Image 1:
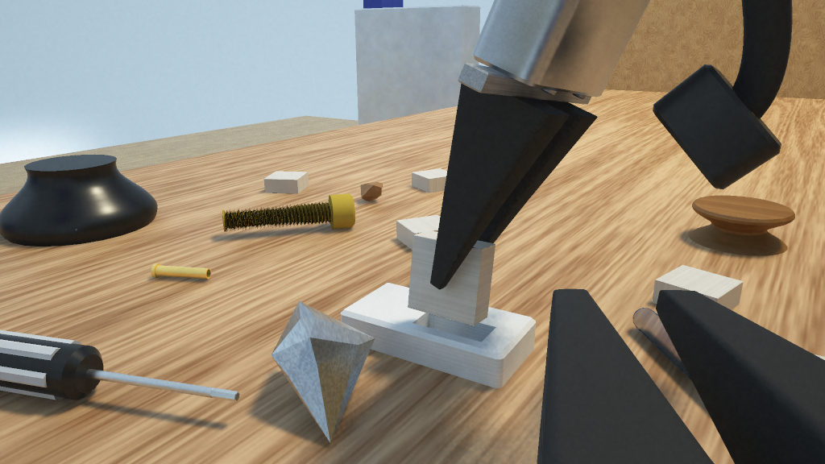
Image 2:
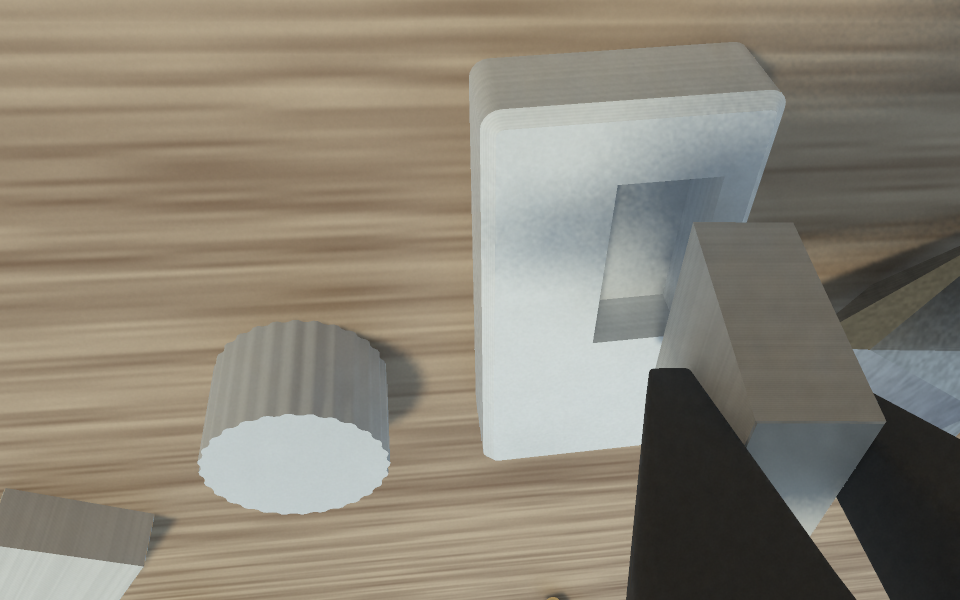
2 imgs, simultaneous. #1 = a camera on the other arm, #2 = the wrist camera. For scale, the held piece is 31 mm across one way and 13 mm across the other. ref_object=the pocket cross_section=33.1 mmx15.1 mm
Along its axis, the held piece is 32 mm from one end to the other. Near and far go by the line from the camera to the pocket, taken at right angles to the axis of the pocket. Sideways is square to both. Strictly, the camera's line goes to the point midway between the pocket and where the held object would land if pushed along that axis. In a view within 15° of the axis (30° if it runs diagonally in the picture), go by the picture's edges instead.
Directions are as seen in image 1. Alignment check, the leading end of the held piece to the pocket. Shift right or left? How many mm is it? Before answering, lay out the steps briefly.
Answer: Leading end at (447, 312), pocket at (453, 325)
Gap along the axis ≈ 8.9 mm
Pushed straight in, it lands at (446, 331)
Its miss has a component of 7.0 px left
Scale that way ≈ 2.34 px/mm
Offset = 7.0 / 2.34 = 3.0 mm
Answer: right, 3.0 mm
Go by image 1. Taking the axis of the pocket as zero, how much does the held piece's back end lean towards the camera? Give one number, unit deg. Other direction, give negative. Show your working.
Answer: If it were straight, the held piece would be seen about 64° from end-on
It's seen about 70° from end-on
Its back end leans 70 - 64 = 6° farther from the camera, so its leading end points closer to the camera
Answer: -6
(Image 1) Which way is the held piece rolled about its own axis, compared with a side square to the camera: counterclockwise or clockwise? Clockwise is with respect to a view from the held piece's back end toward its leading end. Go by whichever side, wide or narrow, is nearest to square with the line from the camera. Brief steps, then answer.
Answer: Across its leading end, its midline runs from (415, 303) to (480, 322)
Square to the camera, that would run from (410, 308) to (484, 316)
So it's rolled about 26° clockwise
Answer: clockwise
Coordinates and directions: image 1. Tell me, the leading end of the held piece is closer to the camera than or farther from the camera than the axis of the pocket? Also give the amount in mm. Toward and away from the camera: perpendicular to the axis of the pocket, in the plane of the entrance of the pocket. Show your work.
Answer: Image 1: leading end at (447, 312), pocket at (453, 325)
Image 2: leading end at (715, 304), pocket at (651, 268)
Let g be the gap along the axis, d the offset away from image 1's camera, and s the offset to the right in image 1
s ≈ -3.0 mm
In image 1 it looks 5.1 mm out along the axis: 0.89 g + 0.46 d = 5.1
In image 2 it looks 6.4 mm across the axis (right is positive): -1.0 d - 0.05 s = 6.4
Solving: g = 9.0 mm, d = -6.2 mm
Answer: closer, 6.2 mm
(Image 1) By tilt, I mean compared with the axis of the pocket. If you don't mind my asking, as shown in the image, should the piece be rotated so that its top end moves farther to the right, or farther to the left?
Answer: Its top end should move 4° farther to the left.
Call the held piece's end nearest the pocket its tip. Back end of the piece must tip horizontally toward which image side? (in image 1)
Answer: Left
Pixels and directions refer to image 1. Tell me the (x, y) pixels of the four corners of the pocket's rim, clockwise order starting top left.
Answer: (412, 322), (429, 309), (496, 327), (481, 341)
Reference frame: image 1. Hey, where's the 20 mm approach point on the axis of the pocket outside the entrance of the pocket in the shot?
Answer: (454, 282)
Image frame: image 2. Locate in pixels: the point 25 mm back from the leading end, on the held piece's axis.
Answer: (761, 451)
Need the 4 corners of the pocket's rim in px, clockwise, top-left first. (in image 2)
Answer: (617, 185), (724, 176), (679, 334), (592, 343)
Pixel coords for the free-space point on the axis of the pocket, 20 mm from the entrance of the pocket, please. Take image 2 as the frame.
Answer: (693, 370)
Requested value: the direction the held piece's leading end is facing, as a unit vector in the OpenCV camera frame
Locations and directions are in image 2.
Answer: [0.01, -0.71, 0.71]
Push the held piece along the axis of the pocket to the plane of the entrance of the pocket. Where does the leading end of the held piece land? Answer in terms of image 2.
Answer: (696, 263)
